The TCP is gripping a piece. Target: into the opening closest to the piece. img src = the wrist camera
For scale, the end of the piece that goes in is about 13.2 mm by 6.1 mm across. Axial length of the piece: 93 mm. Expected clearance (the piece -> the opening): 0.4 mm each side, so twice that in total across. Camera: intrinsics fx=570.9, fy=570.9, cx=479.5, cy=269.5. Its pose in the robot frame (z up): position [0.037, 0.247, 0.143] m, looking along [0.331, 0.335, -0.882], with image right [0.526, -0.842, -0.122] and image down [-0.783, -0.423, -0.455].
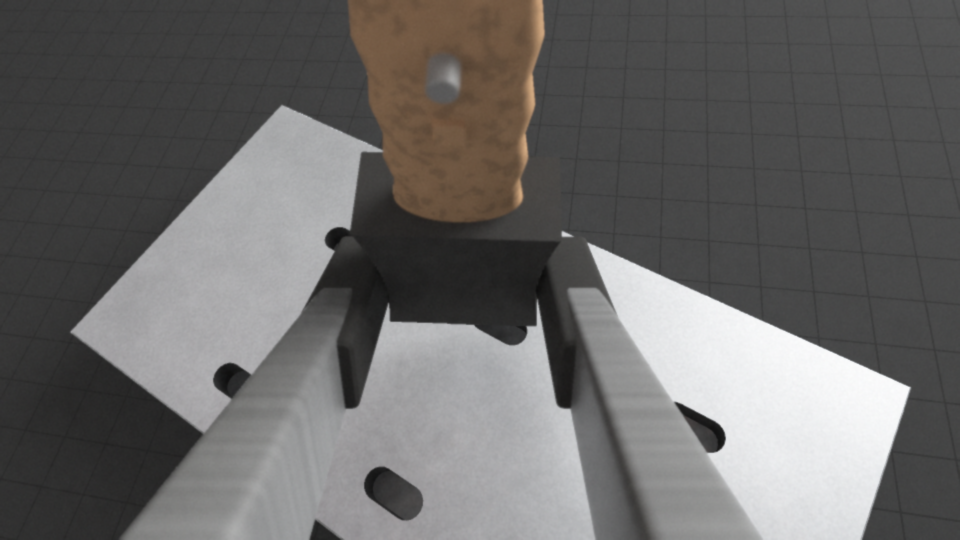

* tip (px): (465, 312)
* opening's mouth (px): (499, 324)
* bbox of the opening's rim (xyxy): [472, 304, 527, 345]
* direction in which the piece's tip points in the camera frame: [0.00, 0.40, 0.92]
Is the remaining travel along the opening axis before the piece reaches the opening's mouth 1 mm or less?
no
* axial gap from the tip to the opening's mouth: 0.0100 m
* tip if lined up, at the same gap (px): (495, 307)
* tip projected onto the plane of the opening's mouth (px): (472, 328)
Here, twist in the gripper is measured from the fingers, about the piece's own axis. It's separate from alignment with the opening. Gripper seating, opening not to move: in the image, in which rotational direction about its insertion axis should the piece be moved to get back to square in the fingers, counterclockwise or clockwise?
Counterclockwise
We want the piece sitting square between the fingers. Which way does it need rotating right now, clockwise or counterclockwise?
It needs rotating counterclockwise, by 2°.
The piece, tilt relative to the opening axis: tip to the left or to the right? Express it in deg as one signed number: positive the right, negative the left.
-6
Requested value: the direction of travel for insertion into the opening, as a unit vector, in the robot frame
[0.00, 0.00, -1.00]
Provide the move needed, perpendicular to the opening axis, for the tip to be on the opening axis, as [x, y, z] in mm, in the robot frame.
[4.1, -5.1, 0.0]
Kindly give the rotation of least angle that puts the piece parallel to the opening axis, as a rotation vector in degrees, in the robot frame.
[-8, -1, 0]
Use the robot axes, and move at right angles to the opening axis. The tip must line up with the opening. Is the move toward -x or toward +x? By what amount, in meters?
+x, 0.0041 m
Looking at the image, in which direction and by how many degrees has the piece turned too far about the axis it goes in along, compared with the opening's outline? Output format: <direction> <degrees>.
counterclockwise 30
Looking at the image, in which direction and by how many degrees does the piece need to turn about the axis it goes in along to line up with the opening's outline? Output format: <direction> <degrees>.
clockwise 30
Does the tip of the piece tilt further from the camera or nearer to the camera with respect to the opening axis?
further
